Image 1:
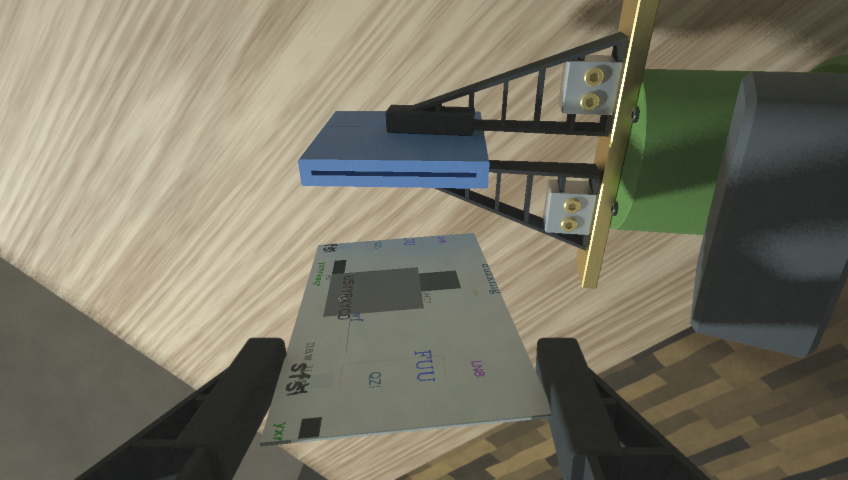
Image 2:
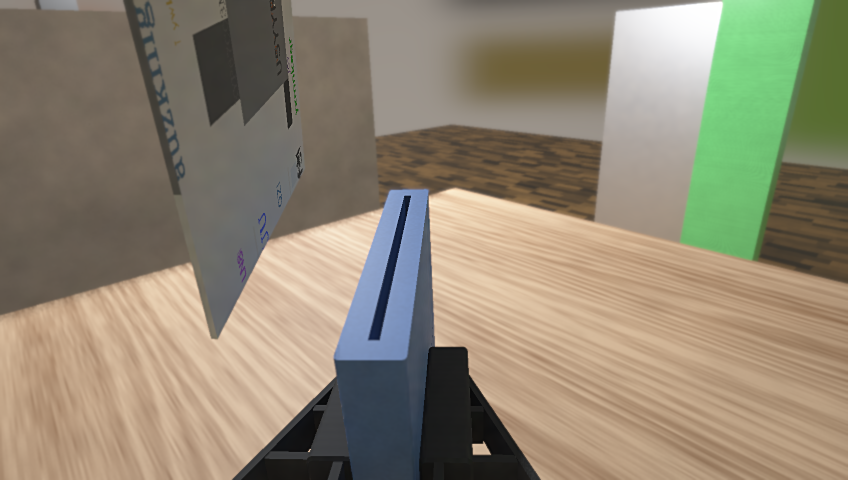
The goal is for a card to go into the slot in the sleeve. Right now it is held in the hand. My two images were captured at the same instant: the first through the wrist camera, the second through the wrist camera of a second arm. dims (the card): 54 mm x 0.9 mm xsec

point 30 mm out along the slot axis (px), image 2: (382,79)
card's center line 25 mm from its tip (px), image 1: (399,273)
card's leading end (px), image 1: (396,239)
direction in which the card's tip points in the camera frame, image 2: [-0.06, 0.83, 0.56]
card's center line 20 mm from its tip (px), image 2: (255,128)
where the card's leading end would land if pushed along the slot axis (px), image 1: (397,234)
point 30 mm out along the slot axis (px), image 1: (381,216)
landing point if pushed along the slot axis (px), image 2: (274,251)
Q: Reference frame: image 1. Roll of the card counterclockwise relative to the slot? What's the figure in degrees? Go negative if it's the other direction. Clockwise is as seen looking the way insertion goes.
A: 2
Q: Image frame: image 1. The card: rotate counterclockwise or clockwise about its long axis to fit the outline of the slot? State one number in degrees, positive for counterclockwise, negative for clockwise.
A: -2
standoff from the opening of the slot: 3.9 mm
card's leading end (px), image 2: (270,232)
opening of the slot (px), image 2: (395,247)
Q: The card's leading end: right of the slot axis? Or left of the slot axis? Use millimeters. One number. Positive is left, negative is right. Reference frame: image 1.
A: -6.2
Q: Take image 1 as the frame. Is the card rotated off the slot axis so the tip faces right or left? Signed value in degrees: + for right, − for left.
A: -6
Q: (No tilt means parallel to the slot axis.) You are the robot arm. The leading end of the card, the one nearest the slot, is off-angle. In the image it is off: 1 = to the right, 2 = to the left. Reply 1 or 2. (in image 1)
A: 2
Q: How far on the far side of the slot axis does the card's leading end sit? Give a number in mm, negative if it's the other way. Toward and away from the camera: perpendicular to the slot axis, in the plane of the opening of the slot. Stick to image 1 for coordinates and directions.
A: 22.0
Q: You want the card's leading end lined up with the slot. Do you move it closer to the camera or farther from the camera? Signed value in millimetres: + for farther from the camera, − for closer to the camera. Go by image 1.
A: -22.0
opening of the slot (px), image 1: (393,174)
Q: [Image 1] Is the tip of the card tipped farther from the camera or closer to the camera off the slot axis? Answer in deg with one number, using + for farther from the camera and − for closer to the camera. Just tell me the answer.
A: 8
